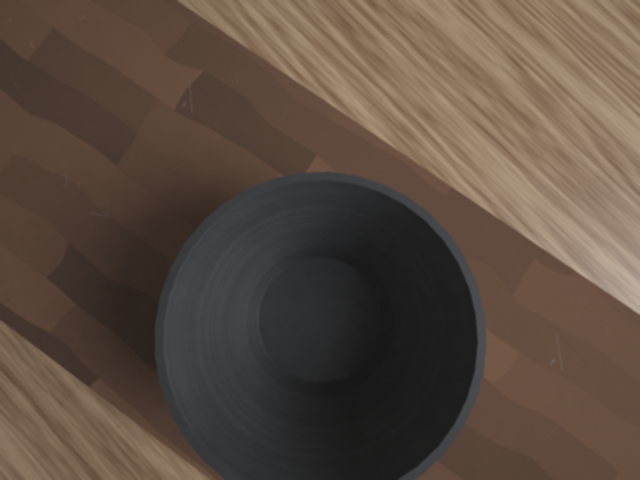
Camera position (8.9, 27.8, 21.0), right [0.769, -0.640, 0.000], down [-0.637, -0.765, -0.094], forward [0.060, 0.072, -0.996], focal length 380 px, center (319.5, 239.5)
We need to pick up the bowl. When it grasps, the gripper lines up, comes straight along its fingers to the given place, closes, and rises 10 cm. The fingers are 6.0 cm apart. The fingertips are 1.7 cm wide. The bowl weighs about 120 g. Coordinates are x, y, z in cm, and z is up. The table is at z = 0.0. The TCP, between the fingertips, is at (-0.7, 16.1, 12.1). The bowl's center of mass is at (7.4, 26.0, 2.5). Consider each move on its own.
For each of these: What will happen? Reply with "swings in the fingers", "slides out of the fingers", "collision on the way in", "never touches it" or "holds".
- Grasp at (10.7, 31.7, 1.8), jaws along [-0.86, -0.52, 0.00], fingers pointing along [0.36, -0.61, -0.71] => collision on the way in
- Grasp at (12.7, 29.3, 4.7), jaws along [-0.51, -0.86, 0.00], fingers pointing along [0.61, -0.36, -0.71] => swings in the fingers
